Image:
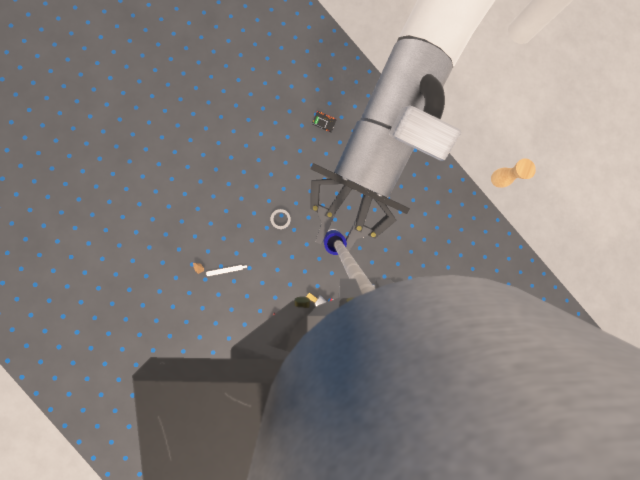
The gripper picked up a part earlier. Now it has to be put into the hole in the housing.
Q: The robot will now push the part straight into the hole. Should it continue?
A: Yes. It's lined up and straight, so push it straight in.
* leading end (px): [338, 244]
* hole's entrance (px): [335, 243]
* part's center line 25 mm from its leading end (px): [340, 248]
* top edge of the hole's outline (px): [335, 235]
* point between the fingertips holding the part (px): [364, 291]
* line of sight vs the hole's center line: 8.3°

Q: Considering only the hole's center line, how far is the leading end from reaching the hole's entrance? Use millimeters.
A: Unclear when looking along the axis: probably 0 to 8 mm. A side view would settle it.
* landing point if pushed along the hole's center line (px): [338, 243]
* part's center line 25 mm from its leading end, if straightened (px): [340, 248]
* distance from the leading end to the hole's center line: 2.4 mm
